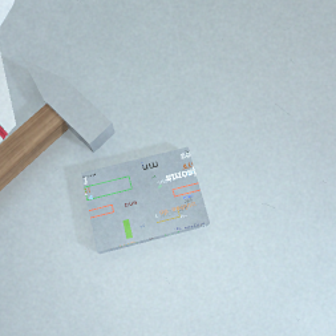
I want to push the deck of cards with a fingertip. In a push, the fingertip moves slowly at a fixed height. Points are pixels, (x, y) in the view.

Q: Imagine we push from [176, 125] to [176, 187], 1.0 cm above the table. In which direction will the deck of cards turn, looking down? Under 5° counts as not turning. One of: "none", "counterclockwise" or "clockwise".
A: clockwise
